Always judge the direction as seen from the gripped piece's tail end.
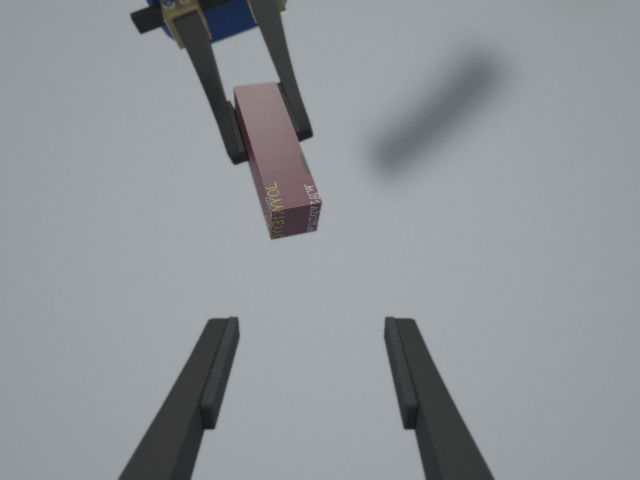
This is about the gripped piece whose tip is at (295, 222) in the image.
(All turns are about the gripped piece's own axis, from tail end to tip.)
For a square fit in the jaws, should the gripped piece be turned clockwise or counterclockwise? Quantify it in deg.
17° clockwise
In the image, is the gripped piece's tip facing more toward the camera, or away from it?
toward
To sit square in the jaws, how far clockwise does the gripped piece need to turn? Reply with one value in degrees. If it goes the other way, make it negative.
17
